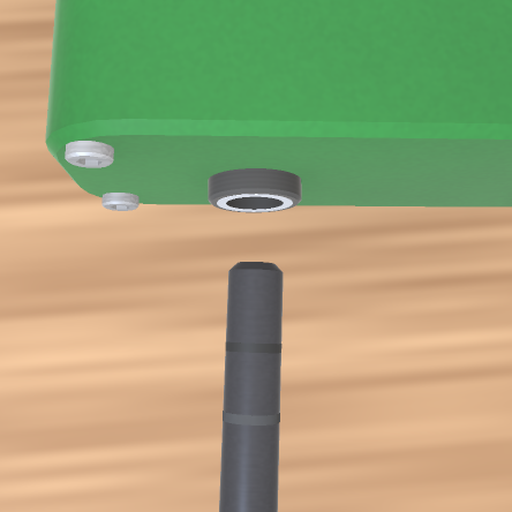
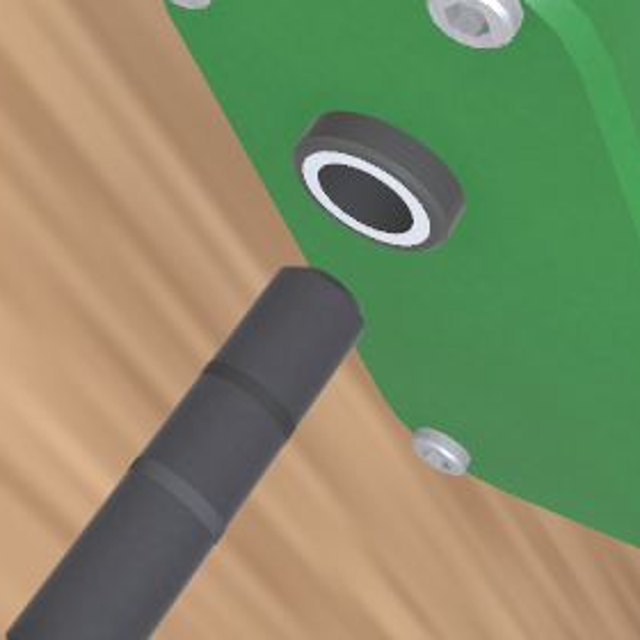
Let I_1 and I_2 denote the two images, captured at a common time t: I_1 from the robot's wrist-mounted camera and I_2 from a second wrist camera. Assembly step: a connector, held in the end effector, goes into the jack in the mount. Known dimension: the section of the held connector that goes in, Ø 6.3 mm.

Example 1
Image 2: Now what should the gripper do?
Swing the connector's tail end 3 deg right, pivoting on its tip. Move the connector 1 mm left and 1 mm away from the camera. Then slide it straight in.
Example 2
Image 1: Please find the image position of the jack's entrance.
[254, 203]
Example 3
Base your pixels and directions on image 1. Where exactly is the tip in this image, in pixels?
[256, 263]
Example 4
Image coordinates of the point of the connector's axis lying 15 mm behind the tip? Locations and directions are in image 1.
[251, 397]
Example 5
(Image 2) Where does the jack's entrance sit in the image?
[364, 198]
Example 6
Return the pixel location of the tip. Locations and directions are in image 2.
[327, 290]
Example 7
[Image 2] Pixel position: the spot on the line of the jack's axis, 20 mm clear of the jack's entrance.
[208, 438]
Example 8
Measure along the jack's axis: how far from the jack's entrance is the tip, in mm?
8 mm
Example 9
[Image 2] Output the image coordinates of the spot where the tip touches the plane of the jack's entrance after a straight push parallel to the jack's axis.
[383, 203]
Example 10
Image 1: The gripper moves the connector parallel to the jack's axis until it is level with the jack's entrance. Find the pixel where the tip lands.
[255, 200]
